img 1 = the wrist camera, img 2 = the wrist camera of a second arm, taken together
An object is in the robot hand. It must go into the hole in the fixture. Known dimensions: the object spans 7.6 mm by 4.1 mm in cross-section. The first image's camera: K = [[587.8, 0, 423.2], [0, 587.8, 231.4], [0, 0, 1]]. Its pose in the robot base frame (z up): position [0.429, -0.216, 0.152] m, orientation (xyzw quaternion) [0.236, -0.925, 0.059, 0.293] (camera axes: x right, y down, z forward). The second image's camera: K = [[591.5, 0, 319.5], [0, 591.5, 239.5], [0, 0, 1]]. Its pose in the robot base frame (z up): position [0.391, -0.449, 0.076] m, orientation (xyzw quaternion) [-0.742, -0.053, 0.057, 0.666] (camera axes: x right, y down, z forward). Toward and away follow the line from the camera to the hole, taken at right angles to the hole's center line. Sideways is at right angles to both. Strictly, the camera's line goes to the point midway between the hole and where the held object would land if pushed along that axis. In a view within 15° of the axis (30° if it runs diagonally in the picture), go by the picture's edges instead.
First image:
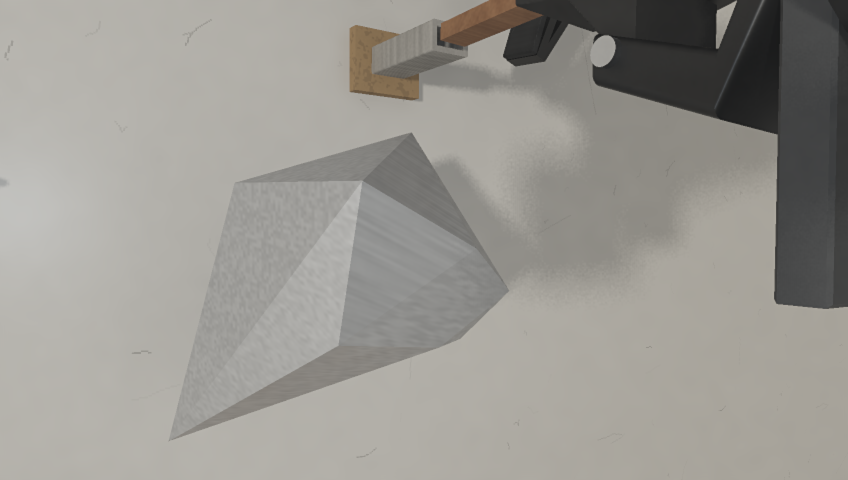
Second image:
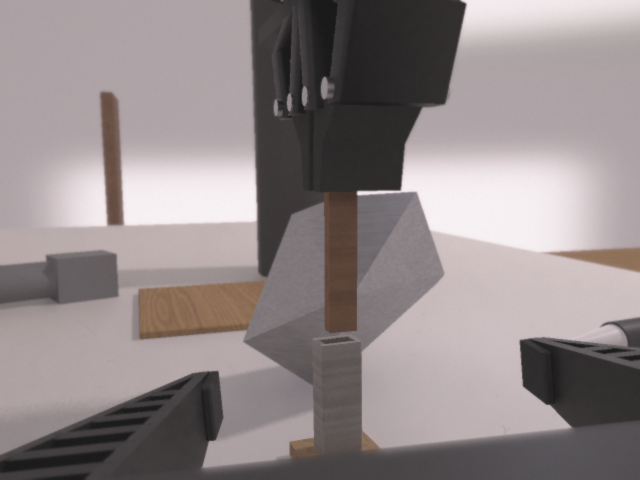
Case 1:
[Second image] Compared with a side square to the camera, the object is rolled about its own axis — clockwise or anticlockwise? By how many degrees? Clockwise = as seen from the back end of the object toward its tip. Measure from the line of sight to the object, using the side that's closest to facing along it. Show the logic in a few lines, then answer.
Across its tip, its midline runs from (327, 331) to (354, 328)
Square to the camera, that would run from (326, 329) to (355, 329)
So it's rolled about 19° anticlockwise
Final answer: 19° anticlockwise
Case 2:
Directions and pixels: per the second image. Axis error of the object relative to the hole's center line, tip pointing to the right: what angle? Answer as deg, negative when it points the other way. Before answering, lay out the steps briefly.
Tip at (340, 329)
30 mm back along its center line: (340, 216)
If it were straight, that would be at (339, 216)
The difference has a component of 1.1 px to the right
At about 3.89 px/mm, that's 1.1 / 3.89 = 0.3 mm
Its back end leans asin(0.3 / 30) = 1° that way, so its tip points to the left
Final answer: -1
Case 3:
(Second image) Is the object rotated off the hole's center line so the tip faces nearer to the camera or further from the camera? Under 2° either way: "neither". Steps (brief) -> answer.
If it were straight, the object would be seen about 75° from end-on
It's seen about 74° from end-on
Its back end leans 75 - 74 = 1° nearer to the camera, so its tip points further from the camera
Final answer: neither
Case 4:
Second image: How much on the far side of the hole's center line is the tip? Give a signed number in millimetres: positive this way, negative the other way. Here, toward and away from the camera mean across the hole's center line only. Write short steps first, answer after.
The second image: tip at (340, 329), hole at (336, 339)
The first image: tip at (453, 35), hole at (450, 38)
Let g be the gap along the axis, d the offset away from the second image's camera, and s the offset to the right in the second image
s ≈ 1.1 mm
In the second image it looks 2.6 mm out along the axis: 0.96 g + 0.27 d = 2.6
In the first image it looks 0.8 mm out along the axis: 0.65 g - 0.56 d - 0.51 s = 0.8
Solving: g = 2.6 mm, d = 0.5 mm
Final answer: +0.5
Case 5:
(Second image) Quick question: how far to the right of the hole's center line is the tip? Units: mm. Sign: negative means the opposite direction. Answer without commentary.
+1.1
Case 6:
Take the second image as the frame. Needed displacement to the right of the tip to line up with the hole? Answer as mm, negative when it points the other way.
-1.1
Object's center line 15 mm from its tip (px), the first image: (493, 17)
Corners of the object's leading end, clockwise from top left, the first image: (440, 23), (465, 30), (464, 46), (440, 40)
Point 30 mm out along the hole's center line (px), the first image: (538, 3)
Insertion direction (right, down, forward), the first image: [-0.57, -0.03, 0.82]
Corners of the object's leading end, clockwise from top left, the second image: (324, 329), (351, 326), (357, 330), (329, 333)
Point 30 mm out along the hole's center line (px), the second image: (335, 226)
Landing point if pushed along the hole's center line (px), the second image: (340, 339)
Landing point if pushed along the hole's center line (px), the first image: (446, 37)
